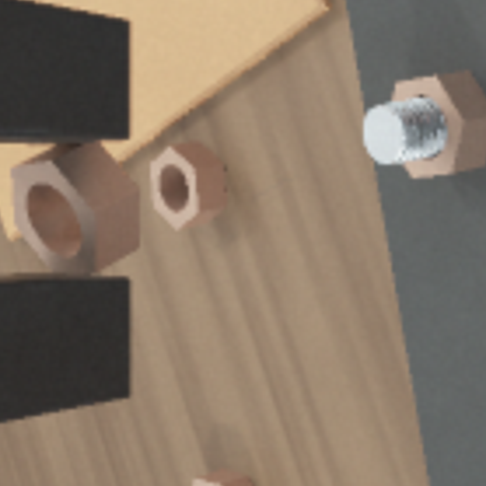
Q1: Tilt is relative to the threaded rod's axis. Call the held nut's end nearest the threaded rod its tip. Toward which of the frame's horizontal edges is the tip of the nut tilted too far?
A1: Toward the top edge
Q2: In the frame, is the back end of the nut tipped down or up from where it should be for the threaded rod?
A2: down
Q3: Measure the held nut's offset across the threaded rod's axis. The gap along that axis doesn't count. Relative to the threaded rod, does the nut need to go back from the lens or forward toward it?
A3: Back from the lens, 2.3 mm.
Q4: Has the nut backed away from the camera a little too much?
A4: No
